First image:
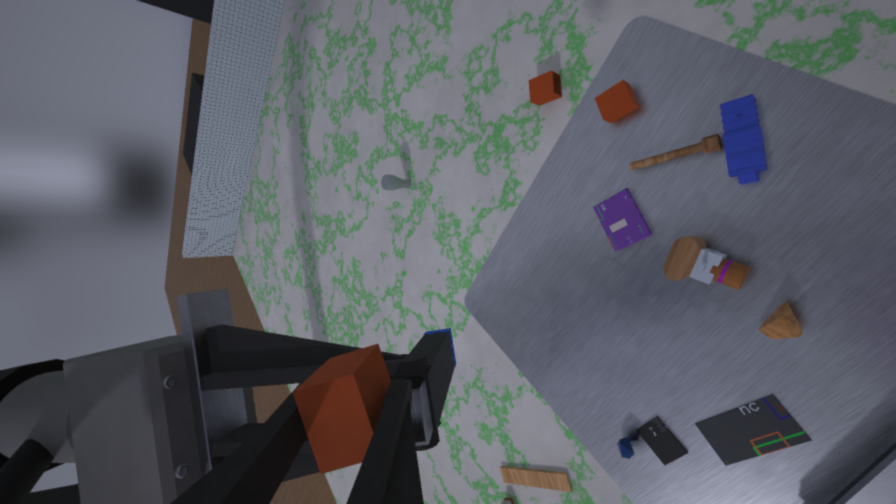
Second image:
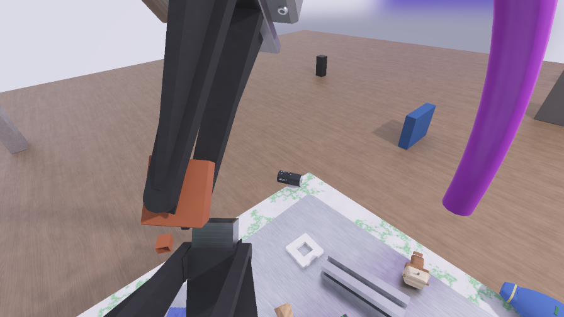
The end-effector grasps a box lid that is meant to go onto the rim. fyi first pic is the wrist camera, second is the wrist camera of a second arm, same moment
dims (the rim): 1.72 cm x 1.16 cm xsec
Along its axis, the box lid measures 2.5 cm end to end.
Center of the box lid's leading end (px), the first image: [365, 383]
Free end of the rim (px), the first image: [405, 418]
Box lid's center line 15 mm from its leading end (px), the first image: [350, 405]
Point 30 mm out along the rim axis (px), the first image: [379, 472]
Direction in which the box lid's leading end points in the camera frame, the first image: [0.06, -0.06, 1.00]
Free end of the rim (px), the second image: [216, 220]
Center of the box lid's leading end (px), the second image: [177, 222]
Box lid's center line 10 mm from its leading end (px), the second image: [180, 197]
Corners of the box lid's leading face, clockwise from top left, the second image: [140, 224], [157, 217], [208, 220], [201, 228]
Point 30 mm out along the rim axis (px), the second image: [218, 152]
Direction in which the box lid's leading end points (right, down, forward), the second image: [-0.09, 0.99, -0.08]
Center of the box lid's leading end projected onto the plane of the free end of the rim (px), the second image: [177, 225]
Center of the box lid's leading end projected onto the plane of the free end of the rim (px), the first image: [366, 382]

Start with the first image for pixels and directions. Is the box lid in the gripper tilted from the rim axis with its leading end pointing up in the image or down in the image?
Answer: Up

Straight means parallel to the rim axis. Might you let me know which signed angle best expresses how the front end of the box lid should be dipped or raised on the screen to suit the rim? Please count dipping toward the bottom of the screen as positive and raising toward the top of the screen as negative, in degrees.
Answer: +4°

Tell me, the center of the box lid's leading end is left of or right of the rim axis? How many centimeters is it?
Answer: 1.24 cm left

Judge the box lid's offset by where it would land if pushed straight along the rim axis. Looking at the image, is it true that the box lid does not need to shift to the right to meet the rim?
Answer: No

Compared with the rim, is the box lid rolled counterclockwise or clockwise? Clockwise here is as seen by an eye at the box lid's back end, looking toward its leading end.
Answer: Counterclockwise

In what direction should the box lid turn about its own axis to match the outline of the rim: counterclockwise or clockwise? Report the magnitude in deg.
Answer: 9 degrees clockwise

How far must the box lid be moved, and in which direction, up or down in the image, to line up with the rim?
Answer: 10.7 mm down

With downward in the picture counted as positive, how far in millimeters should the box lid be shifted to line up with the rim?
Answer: +10.7 mm

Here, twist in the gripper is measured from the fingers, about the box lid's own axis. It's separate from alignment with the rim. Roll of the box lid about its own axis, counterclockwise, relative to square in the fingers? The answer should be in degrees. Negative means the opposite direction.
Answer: +18

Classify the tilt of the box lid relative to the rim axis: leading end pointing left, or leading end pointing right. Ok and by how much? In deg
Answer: 2 degrees left

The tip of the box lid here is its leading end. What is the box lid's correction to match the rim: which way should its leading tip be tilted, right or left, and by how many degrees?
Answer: Right, 2 degrees
